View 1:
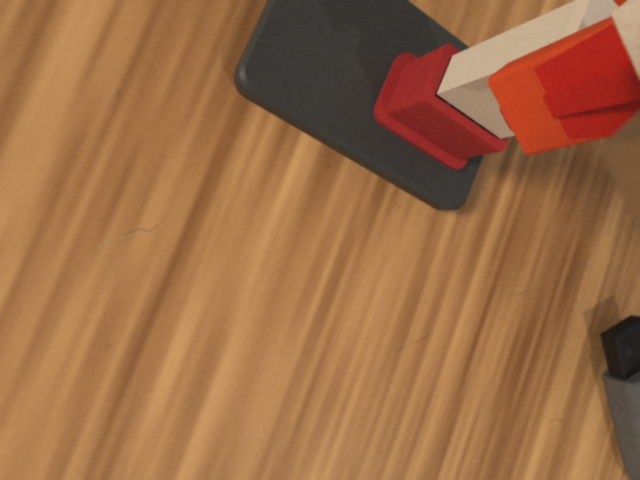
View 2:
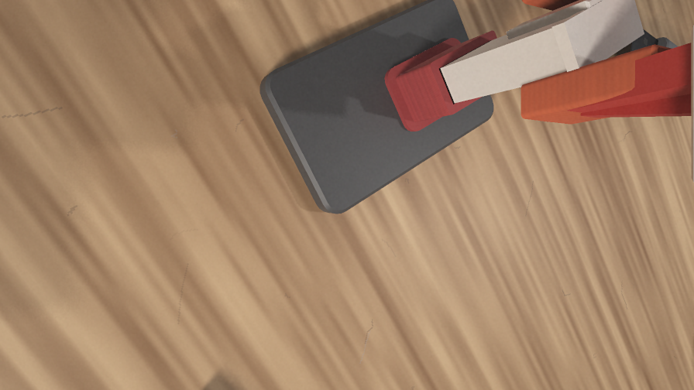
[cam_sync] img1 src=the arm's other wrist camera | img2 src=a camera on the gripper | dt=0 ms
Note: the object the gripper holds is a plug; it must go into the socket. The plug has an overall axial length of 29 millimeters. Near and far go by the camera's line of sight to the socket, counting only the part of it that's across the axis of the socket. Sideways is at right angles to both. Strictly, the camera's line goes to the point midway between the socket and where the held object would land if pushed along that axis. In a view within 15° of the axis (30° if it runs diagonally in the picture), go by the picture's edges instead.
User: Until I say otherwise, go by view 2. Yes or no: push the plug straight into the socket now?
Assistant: Yes. It's lined up and straight, so push it straight in.
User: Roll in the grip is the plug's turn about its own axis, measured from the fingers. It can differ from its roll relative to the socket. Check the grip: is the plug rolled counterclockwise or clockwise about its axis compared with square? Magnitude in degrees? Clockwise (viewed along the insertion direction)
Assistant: Counterclockwise, 31 degrees
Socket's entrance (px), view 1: (475, 99)
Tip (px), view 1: (476, 98)
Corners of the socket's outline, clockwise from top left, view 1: (450, 55), (513, 102), (499, 140), (434, 95)
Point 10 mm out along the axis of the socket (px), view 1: (517, 86)
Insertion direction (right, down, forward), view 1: [-0.41, -0.04, 0.91]
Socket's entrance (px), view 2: (472, 71)
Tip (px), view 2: (472, 71)
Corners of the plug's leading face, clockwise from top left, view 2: (439, 68), (491, 40), (503, 73), (453, 103)
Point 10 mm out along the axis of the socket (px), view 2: (509, 59)
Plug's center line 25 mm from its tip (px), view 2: (582, 36)
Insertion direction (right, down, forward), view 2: [-0.45, -0.02, 0.89]
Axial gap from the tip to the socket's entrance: 0.2 mm
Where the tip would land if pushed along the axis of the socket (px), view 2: (472, 71)
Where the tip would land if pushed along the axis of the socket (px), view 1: (475, 98)
